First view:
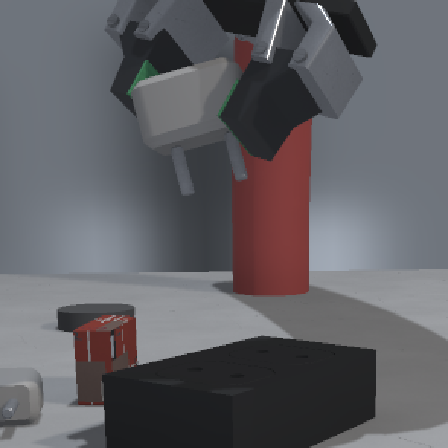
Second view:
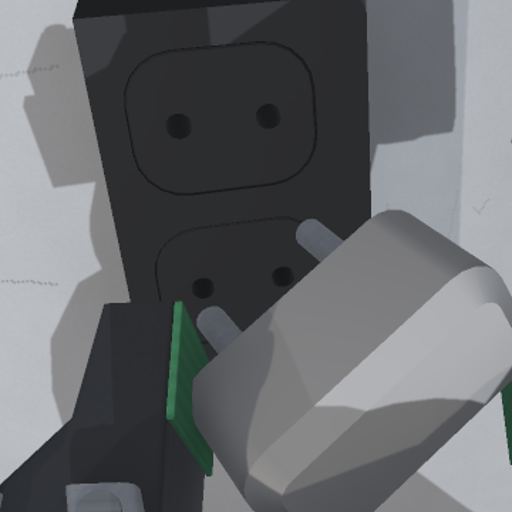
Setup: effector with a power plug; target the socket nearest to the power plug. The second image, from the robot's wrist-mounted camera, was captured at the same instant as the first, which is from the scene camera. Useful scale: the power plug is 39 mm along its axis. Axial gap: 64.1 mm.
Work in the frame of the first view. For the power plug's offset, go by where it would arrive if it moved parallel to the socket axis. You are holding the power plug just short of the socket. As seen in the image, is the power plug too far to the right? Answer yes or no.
Yes
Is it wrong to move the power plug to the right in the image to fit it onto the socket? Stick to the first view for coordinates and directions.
Yes
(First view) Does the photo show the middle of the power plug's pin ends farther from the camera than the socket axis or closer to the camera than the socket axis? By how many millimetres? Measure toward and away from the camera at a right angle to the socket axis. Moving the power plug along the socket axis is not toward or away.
0 mm
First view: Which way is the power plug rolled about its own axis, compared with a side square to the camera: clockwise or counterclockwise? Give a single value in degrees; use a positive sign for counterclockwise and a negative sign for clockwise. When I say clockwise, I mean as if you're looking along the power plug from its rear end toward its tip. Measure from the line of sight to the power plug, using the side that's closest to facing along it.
-9.9
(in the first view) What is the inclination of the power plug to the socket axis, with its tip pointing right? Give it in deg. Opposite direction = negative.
13.1
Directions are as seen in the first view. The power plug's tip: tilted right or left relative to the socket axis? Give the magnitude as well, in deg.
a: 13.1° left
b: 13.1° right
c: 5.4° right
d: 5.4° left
b
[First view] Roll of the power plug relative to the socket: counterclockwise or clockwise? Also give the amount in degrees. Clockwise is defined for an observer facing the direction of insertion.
28.8° counterclockwise
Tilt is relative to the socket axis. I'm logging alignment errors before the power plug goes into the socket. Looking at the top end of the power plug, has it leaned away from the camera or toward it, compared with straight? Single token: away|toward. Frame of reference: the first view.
away
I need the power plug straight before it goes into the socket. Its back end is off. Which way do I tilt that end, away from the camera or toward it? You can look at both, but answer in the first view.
Toward the camera.
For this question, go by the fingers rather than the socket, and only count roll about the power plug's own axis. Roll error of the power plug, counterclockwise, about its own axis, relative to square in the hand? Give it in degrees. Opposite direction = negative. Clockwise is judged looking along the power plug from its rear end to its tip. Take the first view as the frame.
28.3
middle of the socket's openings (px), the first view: [215, 372]
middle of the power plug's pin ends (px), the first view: [215, 186]
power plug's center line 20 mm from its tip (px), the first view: [200, 129]
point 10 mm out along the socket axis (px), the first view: [214, 344]
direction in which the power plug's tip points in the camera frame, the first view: [0.25, 0.97, 0.03]
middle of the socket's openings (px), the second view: [224, 121]
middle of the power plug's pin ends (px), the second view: [258, 274]
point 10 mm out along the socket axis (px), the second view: [228, 137]
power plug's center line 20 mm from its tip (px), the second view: [326, 342]
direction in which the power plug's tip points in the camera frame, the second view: [-0.51, -0.44, 0.74]
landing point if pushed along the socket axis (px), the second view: [220, 128]
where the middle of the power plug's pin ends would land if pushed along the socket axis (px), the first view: [220, 372]
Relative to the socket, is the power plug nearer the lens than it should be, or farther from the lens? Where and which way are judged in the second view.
Farther
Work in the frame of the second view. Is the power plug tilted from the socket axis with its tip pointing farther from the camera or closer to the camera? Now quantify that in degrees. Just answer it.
3.8° closer
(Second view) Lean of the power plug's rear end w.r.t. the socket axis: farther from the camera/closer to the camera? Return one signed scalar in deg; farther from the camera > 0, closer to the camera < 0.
3.8
